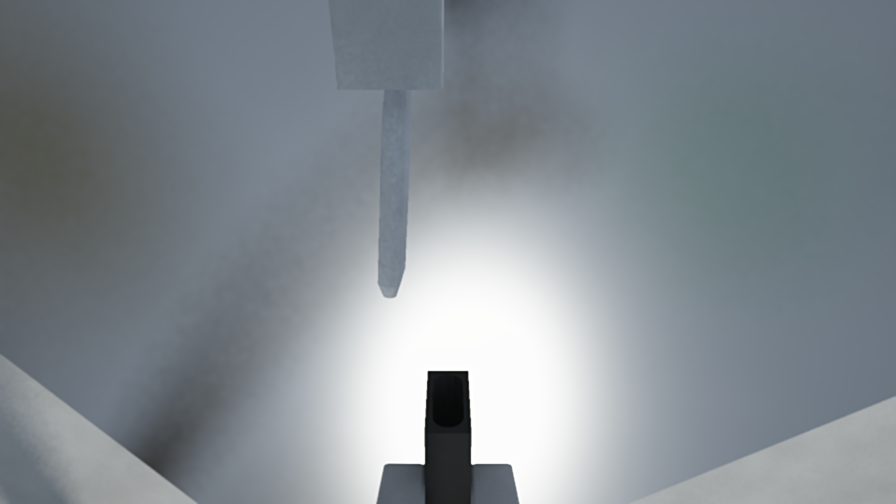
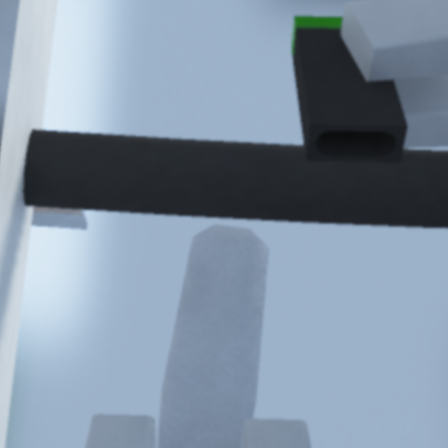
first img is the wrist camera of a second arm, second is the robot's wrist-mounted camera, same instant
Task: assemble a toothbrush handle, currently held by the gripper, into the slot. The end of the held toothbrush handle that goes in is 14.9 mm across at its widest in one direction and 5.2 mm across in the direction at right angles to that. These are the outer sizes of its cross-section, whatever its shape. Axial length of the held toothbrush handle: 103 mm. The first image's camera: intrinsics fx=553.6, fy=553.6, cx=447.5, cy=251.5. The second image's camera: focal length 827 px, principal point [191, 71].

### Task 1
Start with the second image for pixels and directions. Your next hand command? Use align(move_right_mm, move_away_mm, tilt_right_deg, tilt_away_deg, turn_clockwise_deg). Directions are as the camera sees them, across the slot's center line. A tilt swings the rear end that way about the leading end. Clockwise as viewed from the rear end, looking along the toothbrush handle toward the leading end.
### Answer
align(26.0, -9.3, 6, 5, -2)

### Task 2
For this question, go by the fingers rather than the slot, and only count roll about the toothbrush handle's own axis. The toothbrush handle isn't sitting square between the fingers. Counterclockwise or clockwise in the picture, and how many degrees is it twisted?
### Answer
Clockwise, 2.4°

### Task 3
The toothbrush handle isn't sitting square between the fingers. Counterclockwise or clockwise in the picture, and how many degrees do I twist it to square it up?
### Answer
Counterclockwise, 2.4°

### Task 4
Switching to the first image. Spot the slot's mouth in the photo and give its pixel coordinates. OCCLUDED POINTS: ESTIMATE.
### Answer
[447, 399]

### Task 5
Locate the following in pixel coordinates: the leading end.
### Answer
[391, 290]

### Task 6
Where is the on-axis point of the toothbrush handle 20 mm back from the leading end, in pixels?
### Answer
[394, 208]

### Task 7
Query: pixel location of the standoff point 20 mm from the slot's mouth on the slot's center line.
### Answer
[447, 317]

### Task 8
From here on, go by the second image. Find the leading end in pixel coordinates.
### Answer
[232, 232]

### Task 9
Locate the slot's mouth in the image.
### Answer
[355, 143]

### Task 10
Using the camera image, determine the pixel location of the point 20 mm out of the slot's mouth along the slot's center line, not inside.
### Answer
[371, 215]

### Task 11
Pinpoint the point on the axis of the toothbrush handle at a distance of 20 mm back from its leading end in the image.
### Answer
[221, 309]

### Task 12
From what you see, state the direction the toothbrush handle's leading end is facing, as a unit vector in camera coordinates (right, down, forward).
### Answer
[0.14, -0.51, 0.85]

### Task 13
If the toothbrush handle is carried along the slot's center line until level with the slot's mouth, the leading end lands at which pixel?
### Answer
[231, 190]

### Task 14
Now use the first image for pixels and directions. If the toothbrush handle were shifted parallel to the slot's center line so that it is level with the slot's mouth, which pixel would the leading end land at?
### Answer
[393, 332]
